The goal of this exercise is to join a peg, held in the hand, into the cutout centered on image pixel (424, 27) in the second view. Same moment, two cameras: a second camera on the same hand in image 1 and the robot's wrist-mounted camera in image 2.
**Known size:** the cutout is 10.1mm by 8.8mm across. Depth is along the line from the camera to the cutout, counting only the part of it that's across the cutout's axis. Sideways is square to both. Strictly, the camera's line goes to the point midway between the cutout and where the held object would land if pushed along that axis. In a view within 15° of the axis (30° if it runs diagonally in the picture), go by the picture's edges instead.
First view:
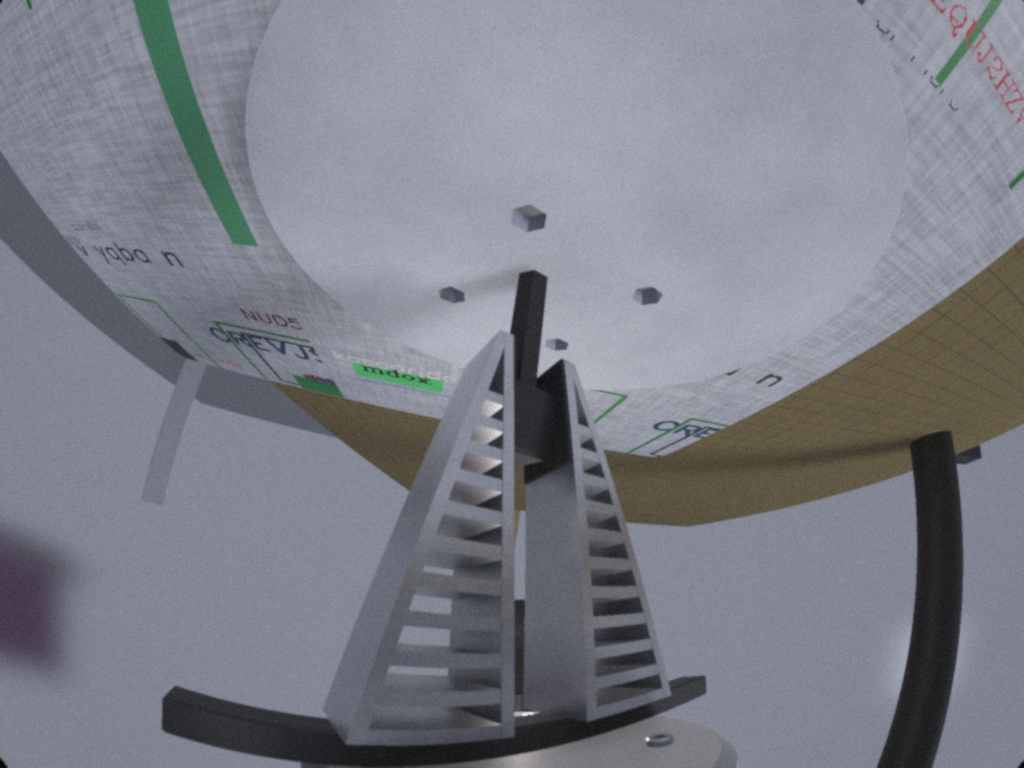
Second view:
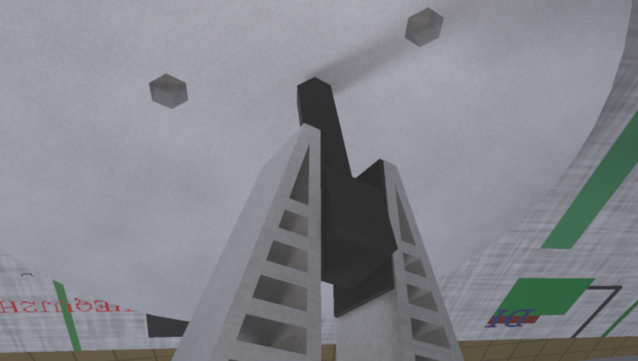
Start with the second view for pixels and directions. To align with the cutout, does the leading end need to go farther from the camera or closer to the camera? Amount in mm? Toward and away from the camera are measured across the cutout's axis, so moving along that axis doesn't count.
Closer, 3 mm
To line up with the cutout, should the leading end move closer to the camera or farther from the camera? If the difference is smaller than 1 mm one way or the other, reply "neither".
Closer
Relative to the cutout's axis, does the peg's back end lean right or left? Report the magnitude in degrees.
Left, 1.5 deg
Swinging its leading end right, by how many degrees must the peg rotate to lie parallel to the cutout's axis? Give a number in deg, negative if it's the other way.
-1.5
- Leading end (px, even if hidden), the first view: (532, 278)
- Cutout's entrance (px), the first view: (452, 295)
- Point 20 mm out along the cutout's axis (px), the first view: (438, 346)
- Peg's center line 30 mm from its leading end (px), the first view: (521, 367)
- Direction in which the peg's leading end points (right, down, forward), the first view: [0.13, -0.89, 0.43]
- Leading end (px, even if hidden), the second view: (313, 92)
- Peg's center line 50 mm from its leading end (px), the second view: (341, 245)
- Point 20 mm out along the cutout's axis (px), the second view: (450, 69)
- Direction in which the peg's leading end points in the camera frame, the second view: [-0.11, -0.69, 0.71]
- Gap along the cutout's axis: 1 mm
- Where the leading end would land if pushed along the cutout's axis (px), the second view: (312, 89)
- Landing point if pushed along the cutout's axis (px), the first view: (533, 275)
